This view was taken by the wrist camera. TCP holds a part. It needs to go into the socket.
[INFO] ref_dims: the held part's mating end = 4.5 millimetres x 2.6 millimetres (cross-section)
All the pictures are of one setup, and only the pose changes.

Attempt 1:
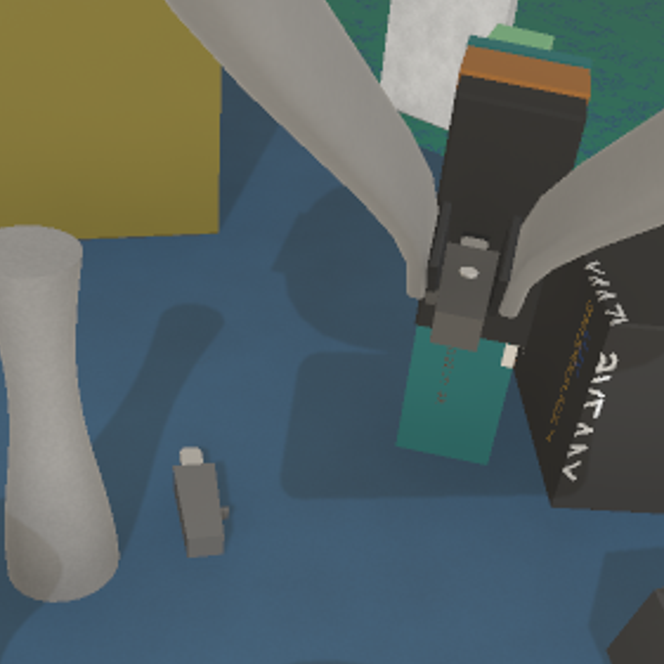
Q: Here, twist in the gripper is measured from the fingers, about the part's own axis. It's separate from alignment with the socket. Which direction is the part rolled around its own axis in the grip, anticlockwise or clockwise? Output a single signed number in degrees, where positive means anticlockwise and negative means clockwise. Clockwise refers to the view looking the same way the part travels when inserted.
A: 0.0

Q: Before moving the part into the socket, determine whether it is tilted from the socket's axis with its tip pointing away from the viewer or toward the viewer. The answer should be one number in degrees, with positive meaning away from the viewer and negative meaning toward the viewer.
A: 0.0
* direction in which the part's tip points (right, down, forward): [0.14, -0.60, 0.79]

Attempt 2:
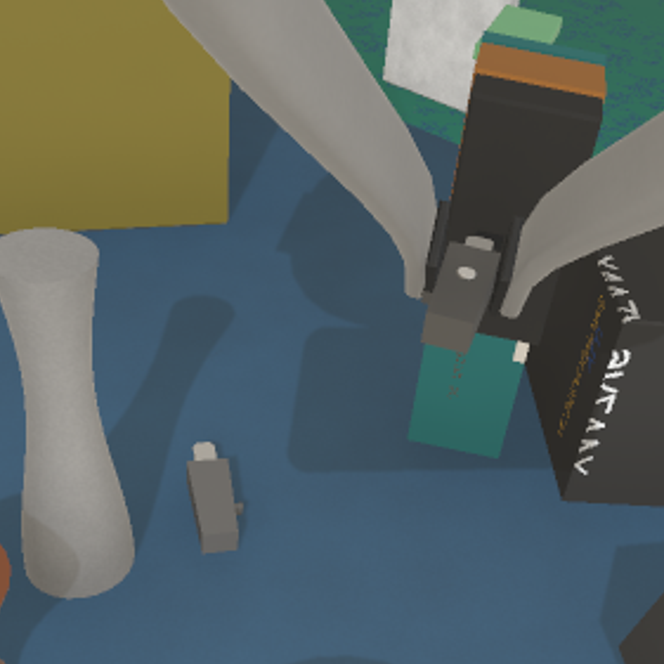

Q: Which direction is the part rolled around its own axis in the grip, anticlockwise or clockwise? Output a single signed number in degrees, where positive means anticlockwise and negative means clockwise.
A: 0.0
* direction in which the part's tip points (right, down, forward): [0.23, -0.61, 0.76]

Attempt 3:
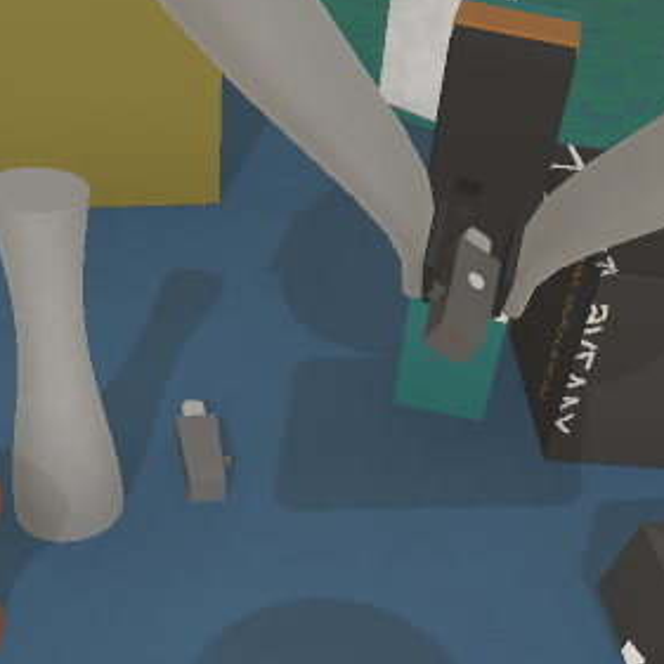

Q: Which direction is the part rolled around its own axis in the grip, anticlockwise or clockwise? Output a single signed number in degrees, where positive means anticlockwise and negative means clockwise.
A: -26.2

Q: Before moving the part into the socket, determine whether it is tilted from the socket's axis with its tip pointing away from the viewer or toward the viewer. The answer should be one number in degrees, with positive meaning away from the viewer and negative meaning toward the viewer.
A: -7.3
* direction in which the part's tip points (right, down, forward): [0.18, -0.69, 0.70]

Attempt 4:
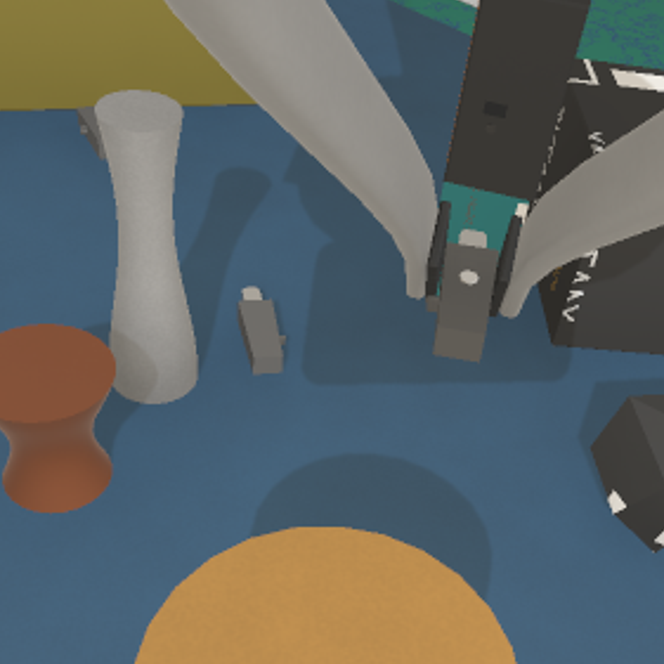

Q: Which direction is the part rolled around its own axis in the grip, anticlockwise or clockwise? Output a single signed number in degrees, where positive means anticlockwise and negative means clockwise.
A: 1.1

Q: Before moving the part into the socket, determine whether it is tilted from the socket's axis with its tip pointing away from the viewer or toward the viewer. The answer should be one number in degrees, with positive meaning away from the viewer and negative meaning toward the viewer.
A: -0.2
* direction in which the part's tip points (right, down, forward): [0.12, -0.70, 0.71]

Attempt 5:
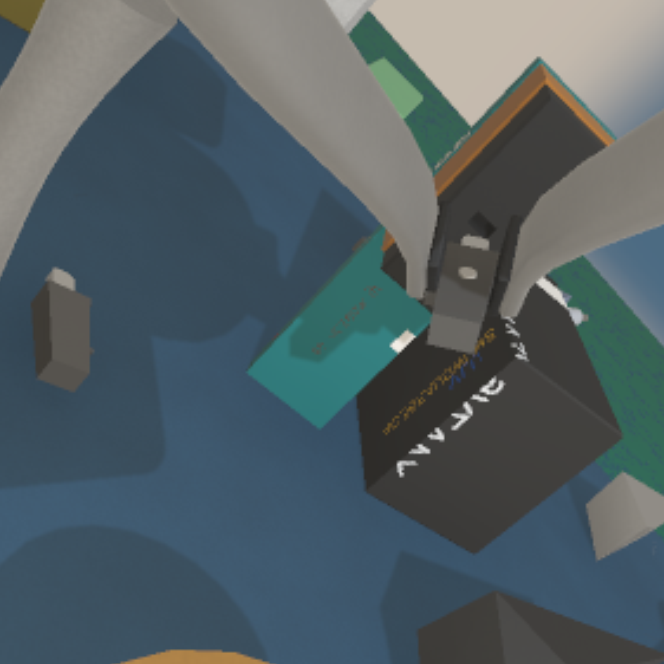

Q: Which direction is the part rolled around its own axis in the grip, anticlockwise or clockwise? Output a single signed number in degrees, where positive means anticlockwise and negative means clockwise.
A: 0.0

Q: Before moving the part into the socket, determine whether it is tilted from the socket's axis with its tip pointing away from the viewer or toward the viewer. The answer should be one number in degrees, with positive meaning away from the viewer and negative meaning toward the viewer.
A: -6.6
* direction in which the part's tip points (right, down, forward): [0.17, -0.61, 0.77]

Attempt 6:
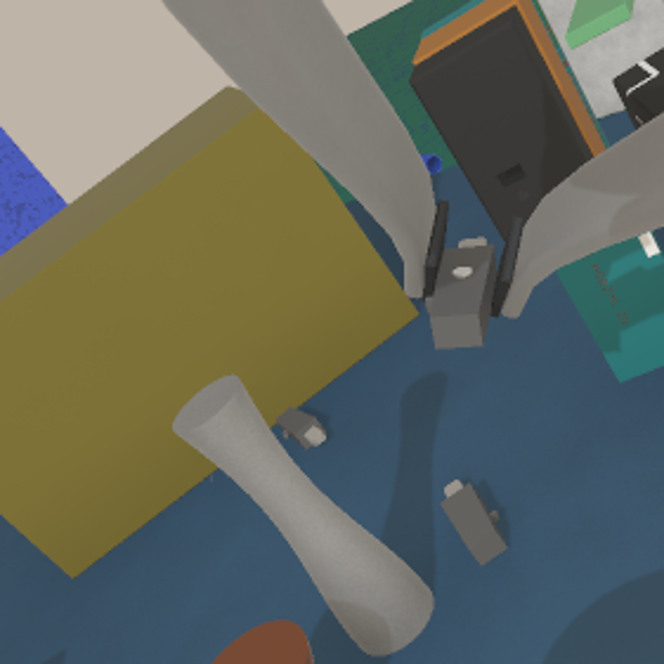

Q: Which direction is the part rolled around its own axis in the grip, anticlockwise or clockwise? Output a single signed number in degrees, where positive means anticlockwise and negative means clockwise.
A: 18.3

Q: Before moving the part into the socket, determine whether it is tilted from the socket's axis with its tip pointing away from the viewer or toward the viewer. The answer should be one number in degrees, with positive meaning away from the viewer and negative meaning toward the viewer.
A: 1.5
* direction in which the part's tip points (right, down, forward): [0.14, -0.60, 0.79]

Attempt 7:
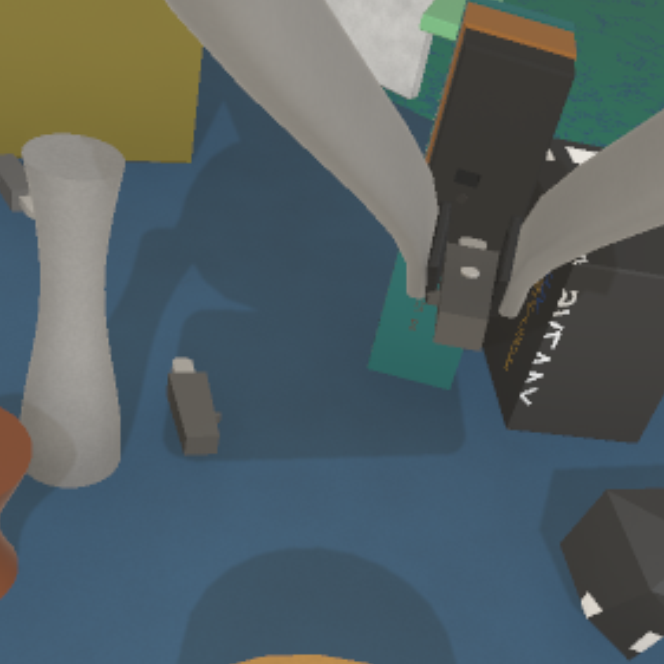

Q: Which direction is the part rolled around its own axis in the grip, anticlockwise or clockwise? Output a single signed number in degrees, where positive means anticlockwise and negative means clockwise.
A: 0.0

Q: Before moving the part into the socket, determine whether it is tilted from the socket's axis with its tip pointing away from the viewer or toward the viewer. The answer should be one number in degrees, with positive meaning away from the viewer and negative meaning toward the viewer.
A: 2.0
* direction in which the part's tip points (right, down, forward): [0.11, -0.60, 0.79]

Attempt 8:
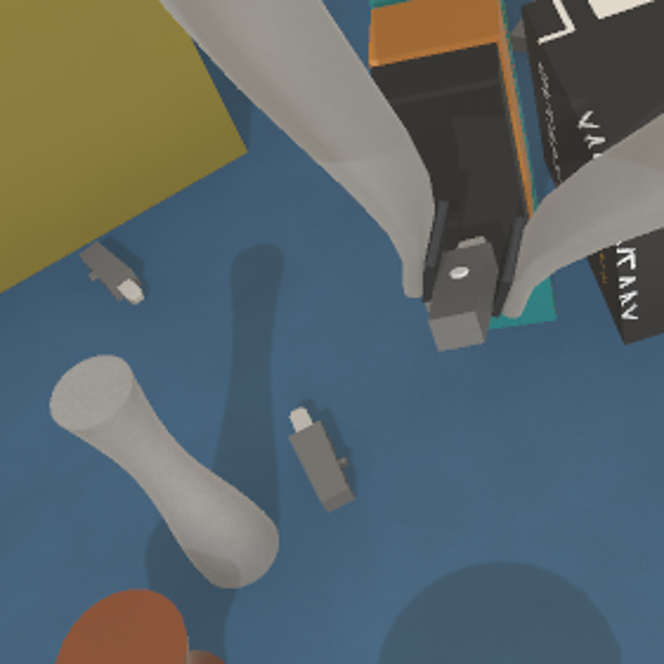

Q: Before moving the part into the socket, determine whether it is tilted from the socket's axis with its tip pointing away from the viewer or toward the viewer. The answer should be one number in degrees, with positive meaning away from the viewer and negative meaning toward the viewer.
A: 21.0
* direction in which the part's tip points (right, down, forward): [0.14, -0.60, 0.79]
